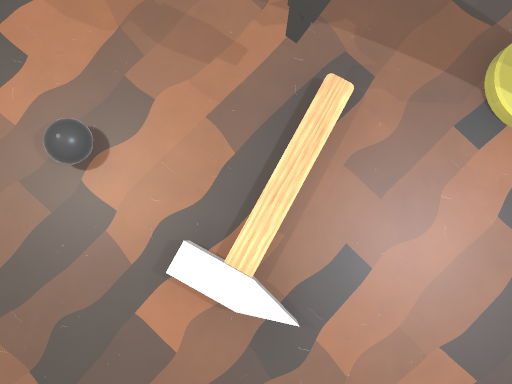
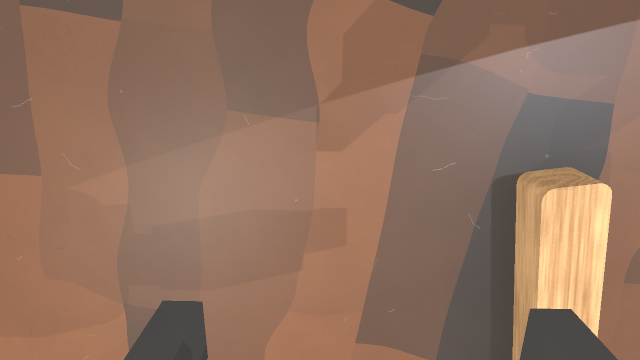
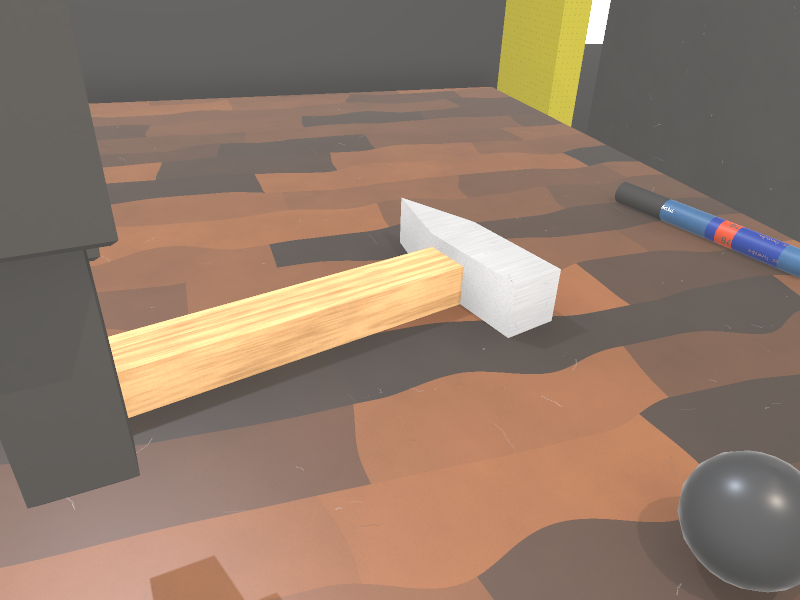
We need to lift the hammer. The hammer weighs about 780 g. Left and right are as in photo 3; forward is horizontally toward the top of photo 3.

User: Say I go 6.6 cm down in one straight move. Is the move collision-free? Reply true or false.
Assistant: true
